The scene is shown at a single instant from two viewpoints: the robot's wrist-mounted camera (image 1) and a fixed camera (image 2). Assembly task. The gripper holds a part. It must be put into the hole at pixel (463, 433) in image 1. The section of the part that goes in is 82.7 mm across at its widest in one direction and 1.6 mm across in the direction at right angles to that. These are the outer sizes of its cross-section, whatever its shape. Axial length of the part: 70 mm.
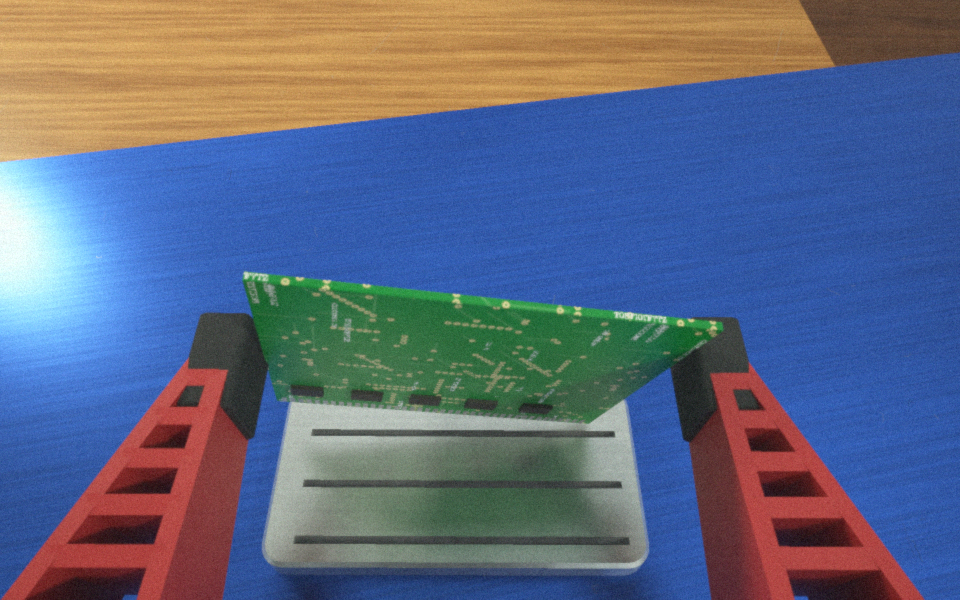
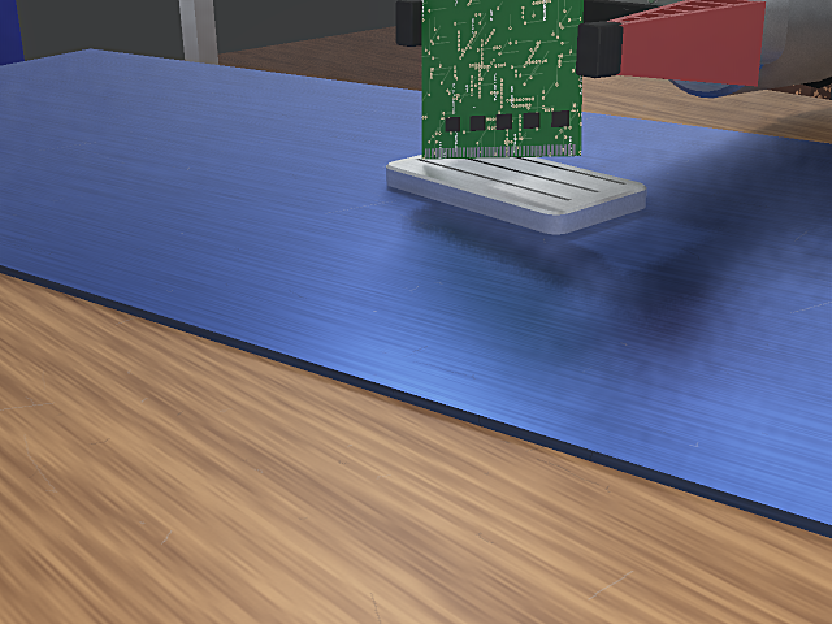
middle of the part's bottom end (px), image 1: x=439, y=410
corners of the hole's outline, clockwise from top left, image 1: x=317, y=429, x=608, y=430, x=609, y=437, x=316, y=435
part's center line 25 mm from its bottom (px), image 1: x=455, y=381
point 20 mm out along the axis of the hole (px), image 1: x=463, y=398
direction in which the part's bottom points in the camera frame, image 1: [-0.20, 0.41, 0.89]
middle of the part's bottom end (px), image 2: x=496, y=157
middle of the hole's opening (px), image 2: x=488, y=178
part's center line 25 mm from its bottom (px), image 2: x=496, y=88
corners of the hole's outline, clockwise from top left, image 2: x=417, y=160, x=421, y=159, x=568, y=198, x=564, y=200
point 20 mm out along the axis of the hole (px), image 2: x=488, y=125
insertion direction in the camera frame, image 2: [0.03, 0.93, 0.36]
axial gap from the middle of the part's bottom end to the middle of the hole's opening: 9.4 mm
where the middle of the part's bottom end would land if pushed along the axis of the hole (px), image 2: x=496, y=182
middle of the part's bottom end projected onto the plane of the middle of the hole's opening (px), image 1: x=440, y=425
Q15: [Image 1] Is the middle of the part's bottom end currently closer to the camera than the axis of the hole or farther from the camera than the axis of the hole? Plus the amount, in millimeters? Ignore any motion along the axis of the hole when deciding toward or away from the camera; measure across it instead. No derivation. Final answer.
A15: 2.6 mm farther
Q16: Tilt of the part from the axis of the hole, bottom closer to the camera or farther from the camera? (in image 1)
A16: farther
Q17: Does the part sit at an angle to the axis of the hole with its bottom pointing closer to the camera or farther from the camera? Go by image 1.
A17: farther
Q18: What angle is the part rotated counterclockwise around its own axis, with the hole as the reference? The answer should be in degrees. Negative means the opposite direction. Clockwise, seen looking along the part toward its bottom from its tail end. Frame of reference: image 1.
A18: 0
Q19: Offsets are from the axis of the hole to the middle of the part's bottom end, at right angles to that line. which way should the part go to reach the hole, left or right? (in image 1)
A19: right
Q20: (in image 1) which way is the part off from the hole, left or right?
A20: left
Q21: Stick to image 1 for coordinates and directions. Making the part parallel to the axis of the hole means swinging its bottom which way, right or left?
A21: right
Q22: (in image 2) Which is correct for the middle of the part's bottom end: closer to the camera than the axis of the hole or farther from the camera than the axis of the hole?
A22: closer
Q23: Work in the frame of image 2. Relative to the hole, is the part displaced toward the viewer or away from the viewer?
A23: Toward the viewer
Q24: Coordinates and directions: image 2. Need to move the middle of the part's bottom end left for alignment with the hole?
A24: yes
